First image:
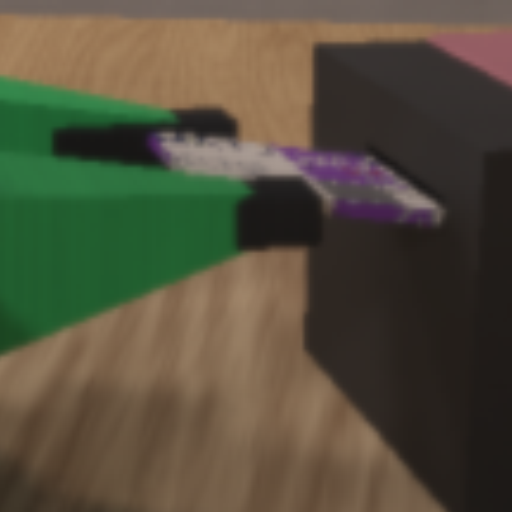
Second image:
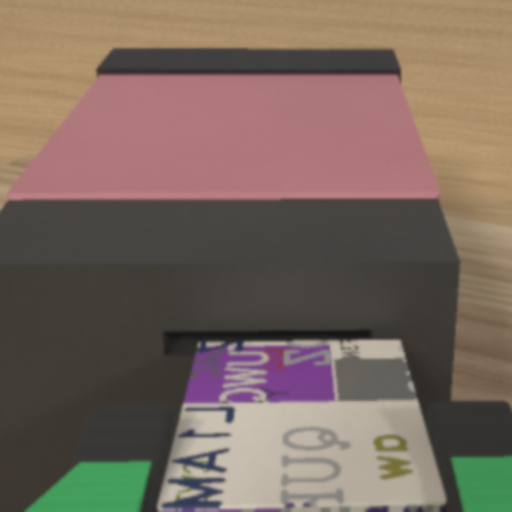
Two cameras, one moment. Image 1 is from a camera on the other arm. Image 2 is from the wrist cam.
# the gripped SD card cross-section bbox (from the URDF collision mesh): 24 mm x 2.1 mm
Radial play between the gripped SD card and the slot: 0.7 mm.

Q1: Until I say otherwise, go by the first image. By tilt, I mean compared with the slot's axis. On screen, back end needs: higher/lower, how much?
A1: Lower, 9°

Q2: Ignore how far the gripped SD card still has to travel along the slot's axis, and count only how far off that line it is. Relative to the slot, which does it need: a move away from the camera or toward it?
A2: away

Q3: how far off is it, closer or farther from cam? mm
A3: closer, 3.8 mm

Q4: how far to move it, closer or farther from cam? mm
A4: farther, 3.8 mm

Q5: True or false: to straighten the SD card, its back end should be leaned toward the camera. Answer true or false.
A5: false

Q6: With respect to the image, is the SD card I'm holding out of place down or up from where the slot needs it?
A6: down
